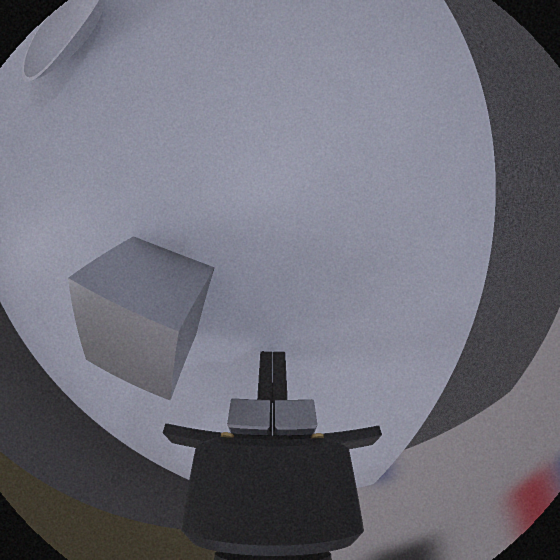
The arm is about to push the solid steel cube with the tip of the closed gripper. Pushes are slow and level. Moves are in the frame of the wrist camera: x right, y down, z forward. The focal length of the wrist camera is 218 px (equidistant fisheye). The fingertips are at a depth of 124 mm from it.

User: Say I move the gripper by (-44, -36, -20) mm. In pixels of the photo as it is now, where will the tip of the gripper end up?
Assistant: (186, 300)

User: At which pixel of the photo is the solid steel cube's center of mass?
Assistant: (144, 314)

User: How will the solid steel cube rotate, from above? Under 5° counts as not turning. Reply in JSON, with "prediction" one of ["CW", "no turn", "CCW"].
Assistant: {"prediction": "CCW"}
